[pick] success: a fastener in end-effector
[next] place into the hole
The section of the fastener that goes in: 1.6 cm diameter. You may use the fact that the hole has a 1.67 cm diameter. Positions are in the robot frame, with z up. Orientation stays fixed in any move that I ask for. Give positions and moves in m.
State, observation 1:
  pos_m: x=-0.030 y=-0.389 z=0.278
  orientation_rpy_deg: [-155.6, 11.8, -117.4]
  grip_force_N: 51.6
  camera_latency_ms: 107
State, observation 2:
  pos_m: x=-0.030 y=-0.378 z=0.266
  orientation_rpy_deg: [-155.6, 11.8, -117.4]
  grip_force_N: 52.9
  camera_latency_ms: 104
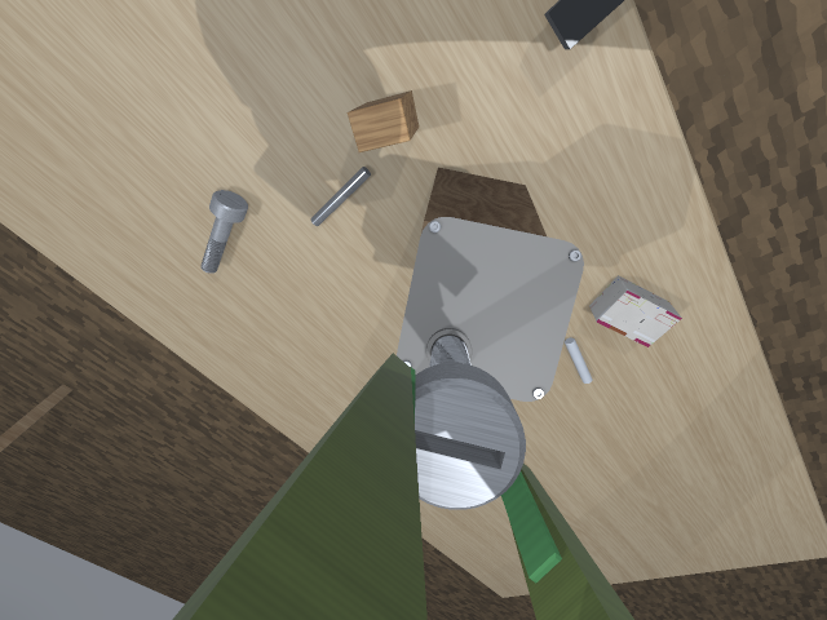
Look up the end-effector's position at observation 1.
x=-0.030 y=-0.389 z=0.278

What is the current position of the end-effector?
x=-0.030 y=-0.378 z=0.266
